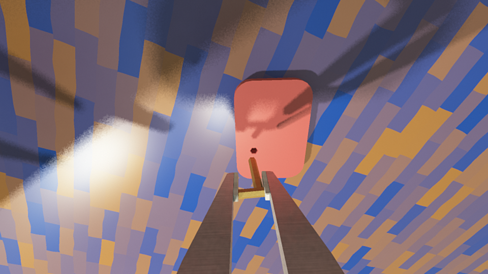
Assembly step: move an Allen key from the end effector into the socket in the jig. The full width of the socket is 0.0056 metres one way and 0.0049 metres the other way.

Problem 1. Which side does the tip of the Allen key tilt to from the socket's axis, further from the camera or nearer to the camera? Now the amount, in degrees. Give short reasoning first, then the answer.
If it were straight, the Allen key would be seen about 33° from end-on
It's seen about 33° from end-on
Its rear end leans 33 - 33 = 0°
Final answer: 0 degrees
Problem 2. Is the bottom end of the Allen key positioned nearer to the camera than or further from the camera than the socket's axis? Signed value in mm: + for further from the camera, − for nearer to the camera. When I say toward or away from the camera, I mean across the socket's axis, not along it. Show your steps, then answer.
Tip at (251, 159), socket at (254, 150)
Gap along the axis ≈ 22.7 mm
Pushed straight in, it lands at (250, 143)
Its miss has a component of 7.5 px nearer to the camera
Scale that way ≈ 1.14 px/mm
Offset = 7.5 / 1.14 = 6.6 mm
Final answer: -6.6
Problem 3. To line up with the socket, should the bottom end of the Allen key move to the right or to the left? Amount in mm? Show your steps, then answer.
Tip at (251, 159), socket at (254, 150)
Gap along the axis ≈ 22.7 mm
Pushed straight in, it lands at (250, 143)
Its miss has a component of 2.9 px to the left
Scale that way ≈ 1.3 px/mm
Offset = 2.9 / 1.3 = 2.2 mm
Final answer: Right, 2.2 mm
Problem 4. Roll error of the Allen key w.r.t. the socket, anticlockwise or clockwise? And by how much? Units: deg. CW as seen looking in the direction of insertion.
Unclear from this view: somewhere between 24 degrees clockwise and 18 degrees anticlockwise. I'd look again from closer, or from another side.
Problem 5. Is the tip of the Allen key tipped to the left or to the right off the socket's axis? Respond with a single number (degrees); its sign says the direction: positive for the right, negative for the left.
-4
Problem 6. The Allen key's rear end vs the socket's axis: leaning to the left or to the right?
Right
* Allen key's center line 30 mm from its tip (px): (259, 190)
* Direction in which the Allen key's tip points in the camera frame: [-0.09, -0.44, 0.89]
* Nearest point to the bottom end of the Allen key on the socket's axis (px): (256, 167)
